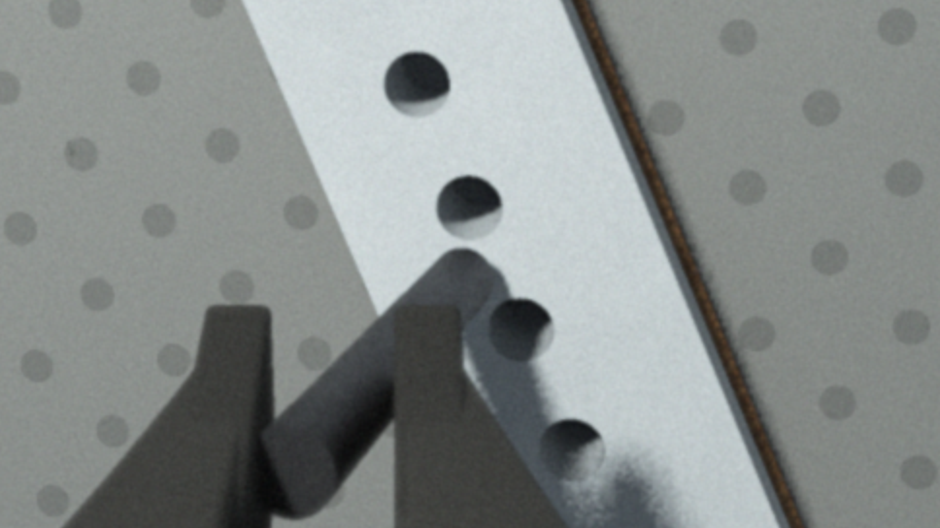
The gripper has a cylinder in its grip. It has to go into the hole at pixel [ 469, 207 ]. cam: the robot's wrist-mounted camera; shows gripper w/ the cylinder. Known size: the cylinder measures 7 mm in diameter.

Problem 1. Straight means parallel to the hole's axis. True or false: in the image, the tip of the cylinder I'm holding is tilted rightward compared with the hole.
True
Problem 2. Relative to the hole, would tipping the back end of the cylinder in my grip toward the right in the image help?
Yes
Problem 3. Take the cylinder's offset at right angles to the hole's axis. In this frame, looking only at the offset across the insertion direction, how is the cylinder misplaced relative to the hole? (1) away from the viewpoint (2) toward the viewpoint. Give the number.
1
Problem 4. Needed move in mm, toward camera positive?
6.8 mm
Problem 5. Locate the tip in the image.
[463, 278]
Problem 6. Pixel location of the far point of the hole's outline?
[459, 239]
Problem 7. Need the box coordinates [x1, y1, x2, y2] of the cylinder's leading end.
[432, 247, 494, 309]
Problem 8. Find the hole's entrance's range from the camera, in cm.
18.1 cm
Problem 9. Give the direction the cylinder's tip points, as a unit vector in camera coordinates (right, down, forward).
[0.24, -0.08, 0.97]
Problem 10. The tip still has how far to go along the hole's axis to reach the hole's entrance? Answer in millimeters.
Hard to tell when looking along the axis: about 0 to 16 mm. A look from the side would help.
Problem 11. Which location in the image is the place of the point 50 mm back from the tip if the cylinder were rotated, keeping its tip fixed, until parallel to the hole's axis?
[410, 457]
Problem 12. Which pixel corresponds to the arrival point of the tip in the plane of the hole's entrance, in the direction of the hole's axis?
[466, 268]
